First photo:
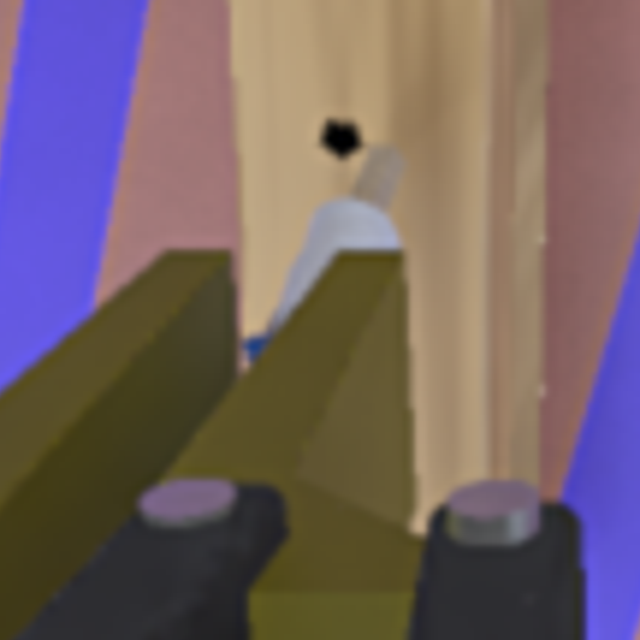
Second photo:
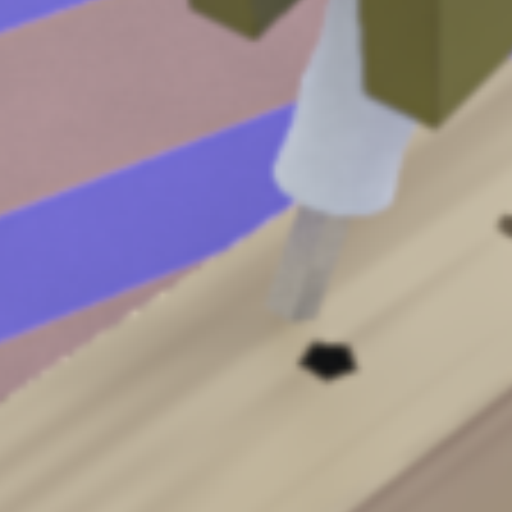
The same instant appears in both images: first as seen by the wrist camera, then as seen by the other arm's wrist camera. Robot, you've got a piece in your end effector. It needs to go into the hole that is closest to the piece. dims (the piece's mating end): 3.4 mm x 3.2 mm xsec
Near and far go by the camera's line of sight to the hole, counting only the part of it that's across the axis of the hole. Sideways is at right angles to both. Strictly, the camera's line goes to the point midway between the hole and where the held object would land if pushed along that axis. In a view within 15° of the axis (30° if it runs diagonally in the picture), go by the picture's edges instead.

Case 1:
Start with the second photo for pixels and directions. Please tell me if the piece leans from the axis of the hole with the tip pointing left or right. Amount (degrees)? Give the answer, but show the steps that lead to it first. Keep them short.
Tip at [290, 308]
10 mm back along its center line: [334, 177]
If it were straight, that would be at [296, 187]
The difference has a component of 37.8 px right
At about 16.57 px/mm, that's 37.8 / 16.57 = 2.3 mm
Its back end leans asin(2.3 / 10) = 13° that way, so its tip points left
Final answer: left, 13 deg

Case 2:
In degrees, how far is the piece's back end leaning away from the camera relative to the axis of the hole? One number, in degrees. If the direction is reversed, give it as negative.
9

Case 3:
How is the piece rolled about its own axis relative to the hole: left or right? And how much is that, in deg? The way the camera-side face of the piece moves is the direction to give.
Unclear from this view: probably between 0 deg and 29 deg right. A closer look or another angle would help.

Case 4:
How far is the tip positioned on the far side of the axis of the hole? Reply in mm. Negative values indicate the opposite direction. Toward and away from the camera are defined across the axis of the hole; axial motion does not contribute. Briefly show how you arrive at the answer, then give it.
The second photo: tip at [290, 308], hole at [328, 360]
The first photo: tip at [385, 156], hole at [341, 138]
Let g be the gap along the axis, d the offset away from the second photo's camera, and s the offset to the right in the second photo
s ≈ -2.5 mm
In the second photo it looks 3.1 mm out along the axis: 0.73 g + 0.69 d + 0.01 s = 3.1
In the first photo it looks 3.9 mm across the axis (right is positive): 0.9 d - 0.44 s = 3.9
Solving: g = 1.3 mm, d = 3.1 mm
Final answer: 3.1

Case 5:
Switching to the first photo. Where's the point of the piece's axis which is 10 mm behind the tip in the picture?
[353, 239]

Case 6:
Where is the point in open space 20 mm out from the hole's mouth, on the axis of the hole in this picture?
[283, 252]

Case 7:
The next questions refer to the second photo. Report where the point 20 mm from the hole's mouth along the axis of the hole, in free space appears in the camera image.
[344, 108]

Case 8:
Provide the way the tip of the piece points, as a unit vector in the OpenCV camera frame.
[-0.19, 0.83, 0.52]

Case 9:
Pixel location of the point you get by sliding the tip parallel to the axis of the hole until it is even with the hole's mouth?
[290, 324]

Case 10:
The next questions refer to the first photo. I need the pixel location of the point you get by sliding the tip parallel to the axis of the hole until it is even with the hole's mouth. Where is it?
[388, 149]
